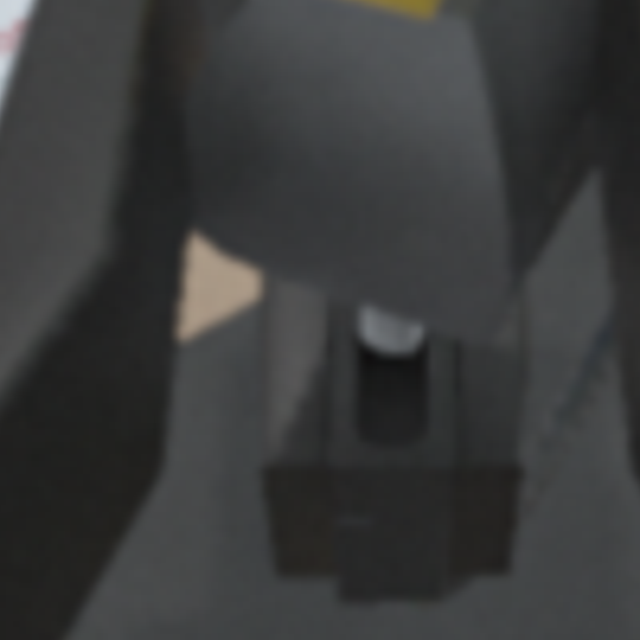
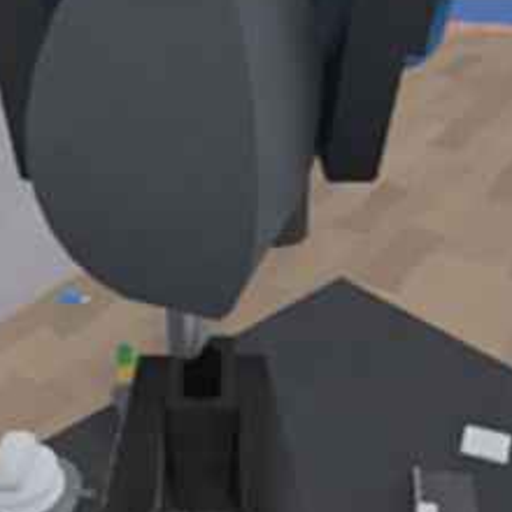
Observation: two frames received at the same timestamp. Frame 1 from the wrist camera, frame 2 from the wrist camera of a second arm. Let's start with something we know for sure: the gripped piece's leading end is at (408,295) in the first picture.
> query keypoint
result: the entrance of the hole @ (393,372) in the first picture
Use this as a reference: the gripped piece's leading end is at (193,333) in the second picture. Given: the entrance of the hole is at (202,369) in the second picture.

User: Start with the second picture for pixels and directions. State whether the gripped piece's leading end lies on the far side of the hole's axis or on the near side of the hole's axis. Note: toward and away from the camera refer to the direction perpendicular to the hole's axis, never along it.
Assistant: Near side
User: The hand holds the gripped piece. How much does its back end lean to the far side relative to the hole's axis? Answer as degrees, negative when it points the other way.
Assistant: 0.0
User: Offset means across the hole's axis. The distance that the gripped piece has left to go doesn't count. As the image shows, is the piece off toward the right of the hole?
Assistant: No
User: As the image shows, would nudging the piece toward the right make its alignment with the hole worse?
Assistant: No
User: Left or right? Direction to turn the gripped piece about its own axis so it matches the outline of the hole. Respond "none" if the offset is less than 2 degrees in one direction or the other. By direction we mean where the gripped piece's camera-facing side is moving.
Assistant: Right
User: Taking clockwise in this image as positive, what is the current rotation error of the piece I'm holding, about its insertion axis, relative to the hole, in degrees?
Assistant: +21.4°
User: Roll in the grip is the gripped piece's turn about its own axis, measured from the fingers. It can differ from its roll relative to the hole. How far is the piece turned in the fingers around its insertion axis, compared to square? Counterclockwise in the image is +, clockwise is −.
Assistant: -21.4°
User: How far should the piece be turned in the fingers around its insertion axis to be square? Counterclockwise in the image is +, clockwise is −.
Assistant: 21.4°
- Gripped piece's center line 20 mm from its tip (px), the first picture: (410,117)
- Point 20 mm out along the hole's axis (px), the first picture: (392,213)
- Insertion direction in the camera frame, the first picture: [-0.02, 0.69, 0.72]
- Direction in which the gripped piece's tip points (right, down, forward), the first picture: [-0.02, 0.69, 0.72]
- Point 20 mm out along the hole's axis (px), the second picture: (202,234)
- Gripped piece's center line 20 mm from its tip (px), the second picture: (191,173)
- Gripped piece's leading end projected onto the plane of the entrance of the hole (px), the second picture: (193,378)
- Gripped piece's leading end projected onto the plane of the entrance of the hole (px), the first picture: (408,351)
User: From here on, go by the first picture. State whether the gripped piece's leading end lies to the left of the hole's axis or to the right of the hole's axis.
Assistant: Right
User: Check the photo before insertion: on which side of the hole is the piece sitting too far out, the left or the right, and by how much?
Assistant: The right, 1.1 mm
